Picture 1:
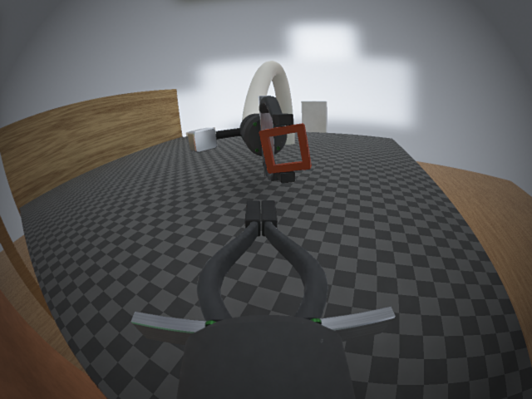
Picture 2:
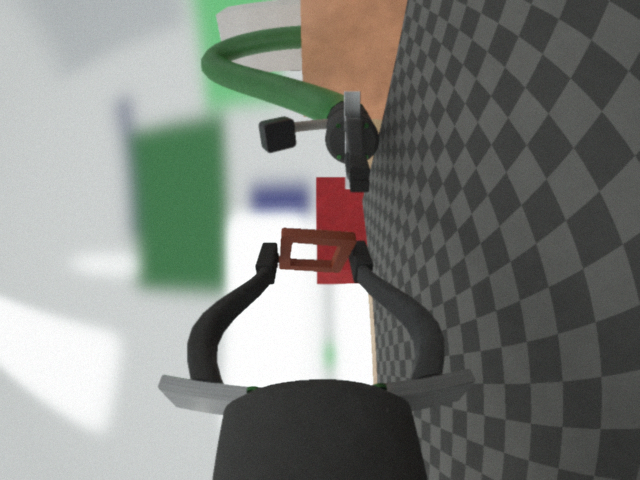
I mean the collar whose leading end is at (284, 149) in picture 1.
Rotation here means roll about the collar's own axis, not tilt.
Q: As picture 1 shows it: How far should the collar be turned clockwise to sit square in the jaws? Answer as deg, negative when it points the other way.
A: 9
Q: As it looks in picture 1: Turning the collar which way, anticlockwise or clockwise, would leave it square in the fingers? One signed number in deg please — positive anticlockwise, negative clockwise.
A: -9
